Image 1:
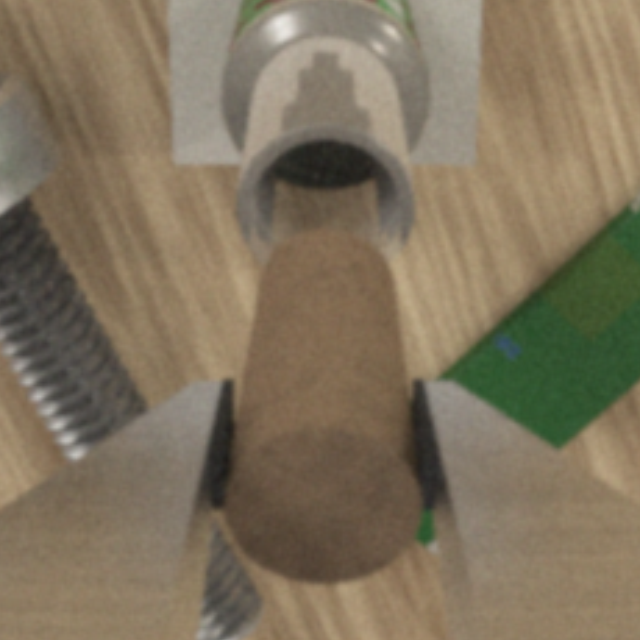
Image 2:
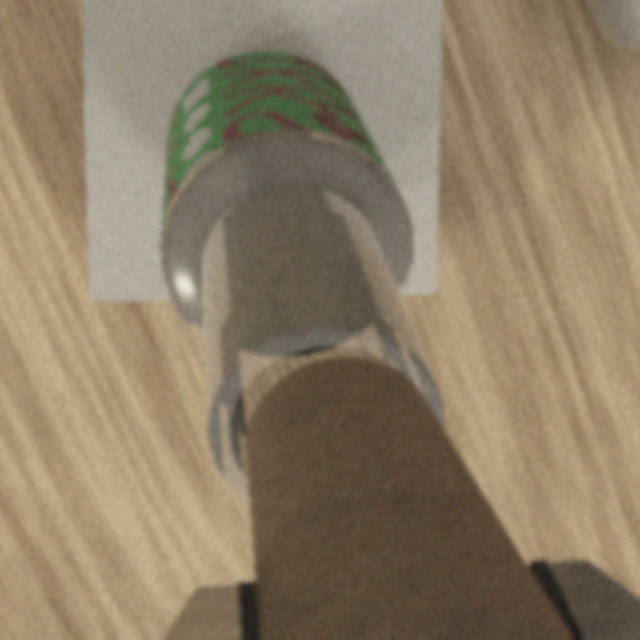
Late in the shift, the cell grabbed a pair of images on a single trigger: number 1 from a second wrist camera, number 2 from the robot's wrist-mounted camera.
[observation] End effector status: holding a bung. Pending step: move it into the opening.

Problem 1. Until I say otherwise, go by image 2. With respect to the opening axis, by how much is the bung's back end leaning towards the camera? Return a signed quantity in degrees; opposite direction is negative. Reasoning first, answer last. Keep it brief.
If it were straight, the bung would be seen about 30° from end-on
It's seen about 26° from end-on
Its back end leans 30 - 26 = 4° closer to the camera, so its tip points farther from the camera
So: 4
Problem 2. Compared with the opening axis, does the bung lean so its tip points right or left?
left
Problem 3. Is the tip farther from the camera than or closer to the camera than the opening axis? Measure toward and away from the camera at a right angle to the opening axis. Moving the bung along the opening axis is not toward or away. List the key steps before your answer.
Image 2: tip at [341, 441], opening at [327, 431]
Image 1: tip at [327, 289], opening at [325, 209]
Let g be the gap along the axis, d the offset away from image 2's camera, and s the offset to the right in image 2
s ≈ 0.8 mm
In image 2 it looks 1.0 mm out along the axis: 0.49 g + 0.87 d - 0.01 s = 1.0
In image 1 it looks 8.1 mm out along the axis: 0.36 g - 0.92 d + 0.18 s = 8.1
Solving: g = 10.3 mm, d = -4.6 mm
So: closer
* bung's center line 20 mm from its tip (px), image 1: [324, 396]
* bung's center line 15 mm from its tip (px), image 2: [372, 537]
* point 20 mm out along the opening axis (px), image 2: [358, 565]
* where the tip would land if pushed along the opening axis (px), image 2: [326, 381]
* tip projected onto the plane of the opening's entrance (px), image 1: [326, 250]
